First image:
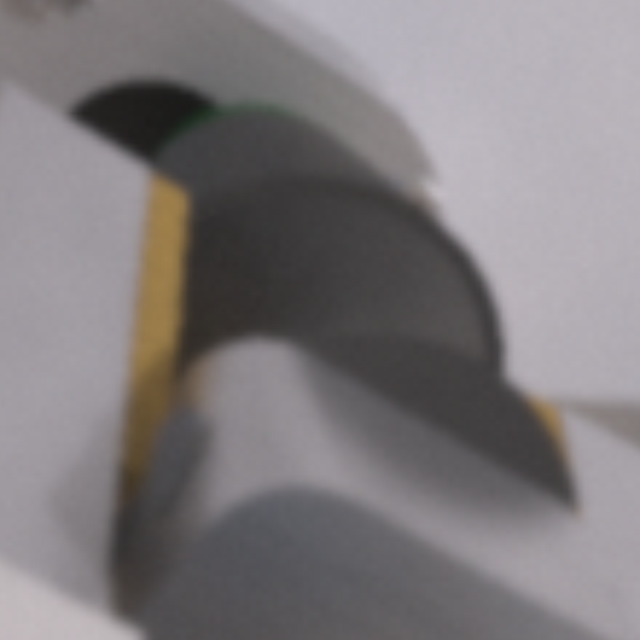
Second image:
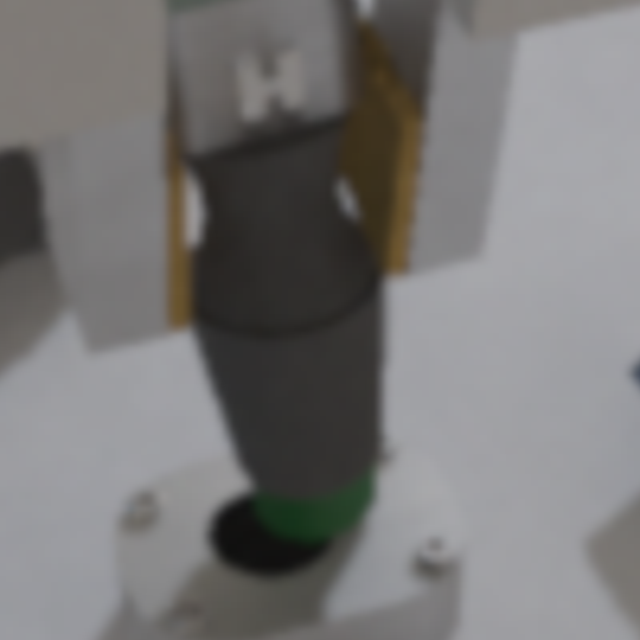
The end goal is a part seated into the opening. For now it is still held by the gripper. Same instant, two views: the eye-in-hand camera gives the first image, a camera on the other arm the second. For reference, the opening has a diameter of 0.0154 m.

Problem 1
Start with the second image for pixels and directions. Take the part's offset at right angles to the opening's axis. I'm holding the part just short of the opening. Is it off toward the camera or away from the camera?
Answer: It's off away from the camera.
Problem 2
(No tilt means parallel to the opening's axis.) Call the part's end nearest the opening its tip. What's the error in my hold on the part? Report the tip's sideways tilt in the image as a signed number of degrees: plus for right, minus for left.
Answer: 4.5°
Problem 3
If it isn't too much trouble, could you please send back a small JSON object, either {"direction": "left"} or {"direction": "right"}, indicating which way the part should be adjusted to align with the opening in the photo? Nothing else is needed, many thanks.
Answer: {"direction": "left"}
